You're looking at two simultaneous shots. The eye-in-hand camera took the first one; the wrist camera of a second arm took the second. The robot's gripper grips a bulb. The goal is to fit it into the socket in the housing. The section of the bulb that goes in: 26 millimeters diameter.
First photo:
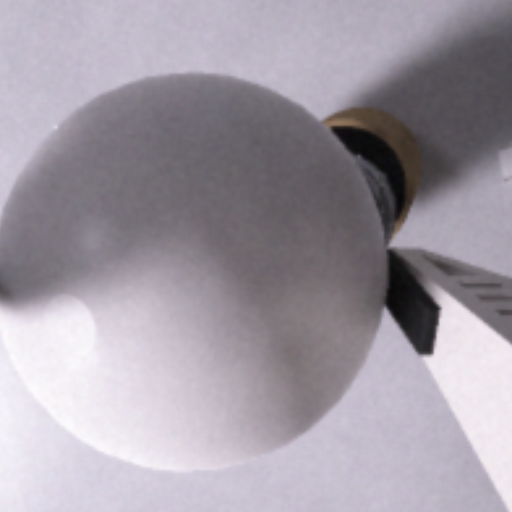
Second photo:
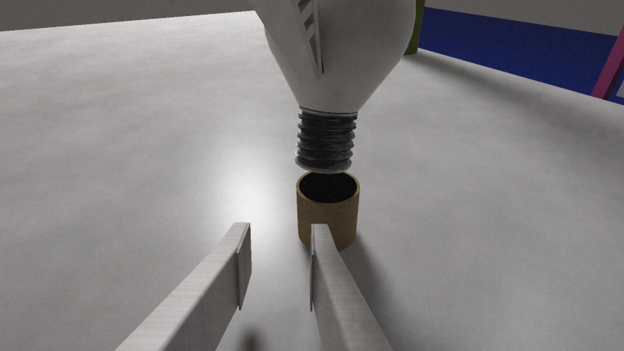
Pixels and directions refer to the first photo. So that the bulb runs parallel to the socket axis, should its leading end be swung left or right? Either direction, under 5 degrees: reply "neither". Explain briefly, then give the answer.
Leading end at (335, 214)
50 mm back along its center line: (217, 264)
If it were straight, that would be at (286, 278)
The difference has a component of 71.9 px left
At about 6.38 px/mm, that's 71.9 / 6.38 = 11.3 mm
Its back end leans asin(11.3 / 50) = 13° that way, so its leading end points right
=> left
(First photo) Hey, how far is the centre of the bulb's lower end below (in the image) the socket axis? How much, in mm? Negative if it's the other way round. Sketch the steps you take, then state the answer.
Leading end at (335, 214), socket at (340, 192)
Gap along the axis ≈ 11.7 mm
Pushed straight in, it lands at (344, 203)
Its miss has a component of 11.3 px down in the image
Scale that way ≈ 4.72 px/mm
Offset = 11.3 / 4.72 = 2.4 mm
=> 2.4
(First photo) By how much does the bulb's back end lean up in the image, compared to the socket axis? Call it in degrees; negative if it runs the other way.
1
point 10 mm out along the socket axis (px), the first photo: (332, 200)
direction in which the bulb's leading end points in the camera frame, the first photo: [0.56, -0.30, 0.77]
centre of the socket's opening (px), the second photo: (327, 185)
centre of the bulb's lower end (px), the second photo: (322, 164)
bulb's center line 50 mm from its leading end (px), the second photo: (335, 45)
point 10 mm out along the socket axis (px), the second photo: (328, 167)
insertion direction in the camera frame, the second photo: [0.01, 0.83, 0.55]
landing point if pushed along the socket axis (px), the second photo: (322, 185)
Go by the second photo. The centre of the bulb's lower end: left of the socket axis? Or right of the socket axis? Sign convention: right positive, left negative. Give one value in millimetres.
-2.6
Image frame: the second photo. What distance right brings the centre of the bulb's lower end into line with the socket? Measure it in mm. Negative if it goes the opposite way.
2.6
